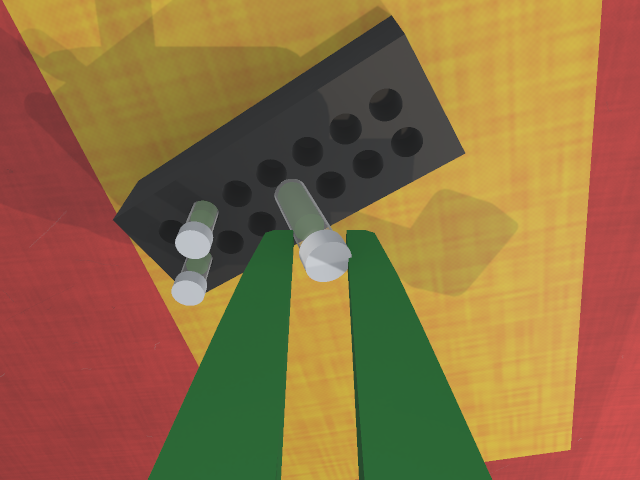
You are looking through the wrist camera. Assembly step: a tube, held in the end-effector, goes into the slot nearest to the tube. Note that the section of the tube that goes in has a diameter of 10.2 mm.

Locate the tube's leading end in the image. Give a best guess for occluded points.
(289, 192)
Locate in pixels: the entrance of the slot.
(307, 151)
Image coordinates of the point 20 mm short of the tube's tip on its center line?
(307, 224)
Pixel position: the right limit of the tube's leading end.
(304, 191)
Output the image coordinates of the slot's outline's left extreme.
(291, 150)
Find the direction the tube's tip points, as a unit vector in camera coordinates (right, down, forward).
[-0.30, -0.53, 0.79]
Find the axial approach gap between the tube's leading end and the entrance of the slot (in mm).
29
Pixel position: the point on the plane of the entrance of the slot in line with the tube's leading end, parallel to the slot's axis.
(293, 153)
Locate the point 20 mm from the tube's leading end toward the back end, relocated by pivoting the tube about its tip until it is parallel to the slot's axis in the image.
(286, 226)
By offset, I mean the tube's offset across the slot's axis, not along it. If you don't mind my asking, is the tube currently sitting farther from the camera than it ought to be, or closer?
farther
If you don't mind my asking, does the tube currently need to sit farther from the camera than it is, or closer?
closer
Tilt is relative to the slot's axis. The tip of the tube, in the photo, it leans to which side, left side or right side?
left
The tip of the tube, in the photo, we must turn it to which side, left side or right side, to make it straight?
right
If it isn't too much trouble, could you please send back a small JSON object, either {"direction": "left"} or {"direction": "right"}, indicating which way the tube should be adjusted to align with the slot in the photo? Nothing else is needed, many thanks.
{"direction": "right"}
